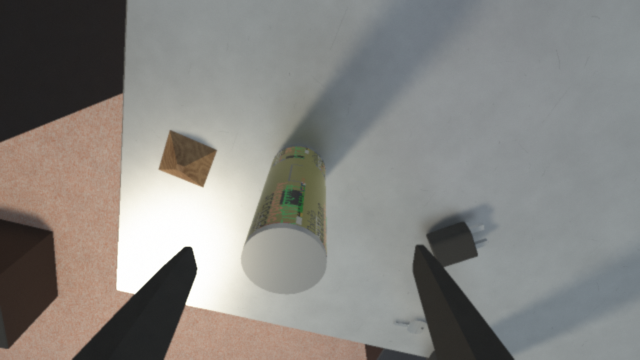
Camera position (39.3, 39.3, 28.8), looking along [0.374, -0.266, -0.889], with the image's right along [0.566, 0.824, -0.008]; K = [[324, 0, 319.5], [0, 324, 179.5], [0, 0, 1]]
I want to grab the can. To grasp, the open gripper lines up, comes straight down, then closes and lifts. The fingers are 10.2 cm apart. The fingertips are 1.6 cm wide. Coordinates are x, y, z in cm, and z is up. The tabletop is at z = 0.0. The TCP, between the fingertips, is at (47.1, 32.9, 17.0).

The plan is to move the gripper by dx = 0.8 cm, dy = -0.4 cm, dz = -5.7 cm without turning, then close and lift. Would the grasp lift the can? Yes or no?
No
